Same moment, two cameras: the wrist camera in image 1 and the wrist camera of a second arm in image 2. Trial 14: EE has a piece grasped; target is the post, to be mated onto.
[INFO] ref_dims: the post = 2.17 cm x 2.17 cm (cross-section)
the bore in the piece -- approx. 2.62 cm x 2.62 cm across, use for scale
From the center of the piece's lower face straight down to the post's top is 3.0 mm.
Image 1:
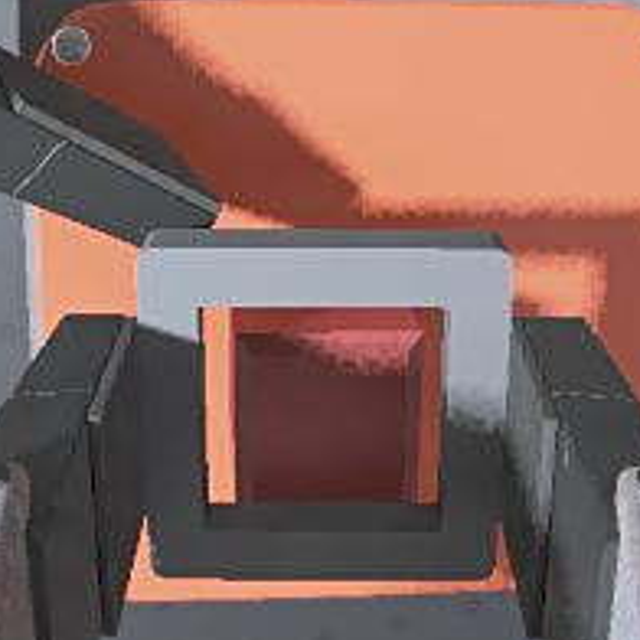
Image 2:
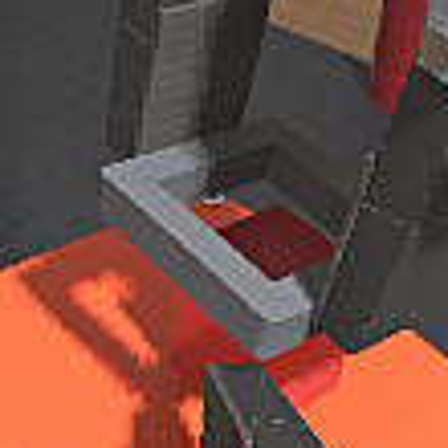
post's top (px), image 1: [329, 428]
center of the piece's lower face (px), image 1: [323, 396]
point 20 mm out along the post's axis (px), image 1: [347, 496]
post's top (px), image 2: [277, 246]
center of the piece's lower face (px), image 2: [263, 243]
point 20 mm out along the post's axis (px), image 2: [295, 139]
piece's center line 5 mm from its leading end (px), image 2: [270, 218]
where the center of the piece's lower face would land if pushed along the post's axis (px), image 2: [260, 258]
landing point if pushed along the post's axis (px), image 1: [321, 388]
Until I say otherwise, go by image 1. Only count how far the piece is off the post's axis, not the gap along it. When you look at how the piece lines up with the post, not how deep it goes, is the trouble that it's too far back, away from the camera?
No
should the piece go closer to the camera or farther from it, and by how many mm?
farther from the camera, 5 mm
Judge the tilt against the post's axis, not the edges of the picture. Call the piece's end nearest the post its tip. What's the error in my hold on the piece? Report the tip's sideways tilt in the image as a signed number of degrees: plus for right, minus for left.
5.8°
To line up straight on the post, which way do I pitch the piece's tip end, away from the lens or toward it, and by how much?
Away from the lens, 2.2°
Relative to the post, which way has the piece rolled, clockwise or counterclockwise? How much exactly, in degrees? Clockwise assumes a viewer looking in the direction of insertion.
0.4° counterclockwise
